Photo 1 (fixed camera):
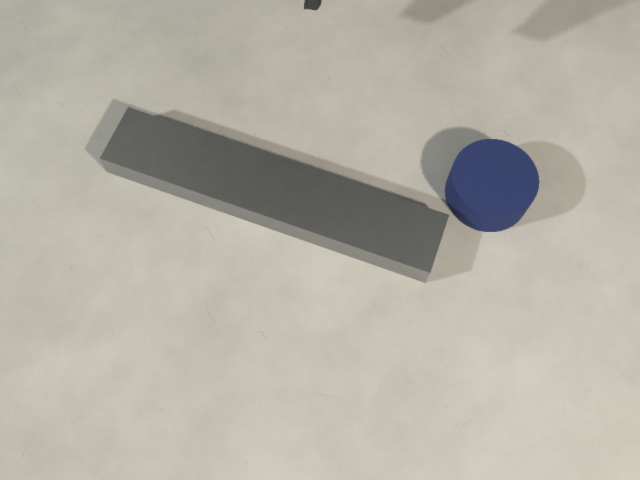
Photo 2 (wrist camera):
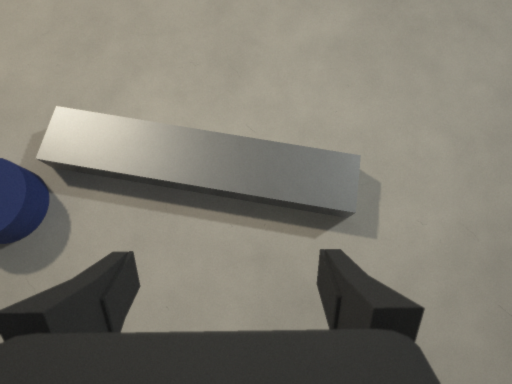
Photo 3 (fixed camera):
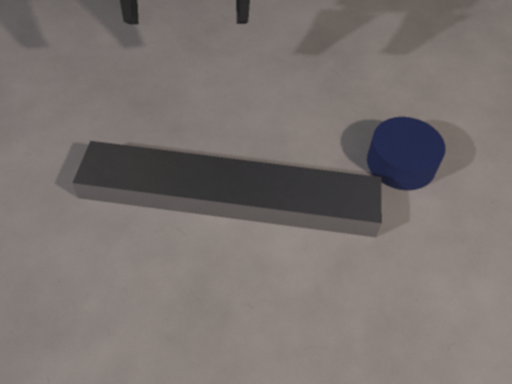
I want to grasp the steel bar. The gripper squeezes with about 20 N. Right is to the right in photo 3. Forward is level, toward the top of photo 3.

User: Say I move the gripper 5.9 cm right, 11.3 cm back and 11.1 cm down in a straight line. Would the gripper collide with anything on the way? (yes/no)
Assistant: yes
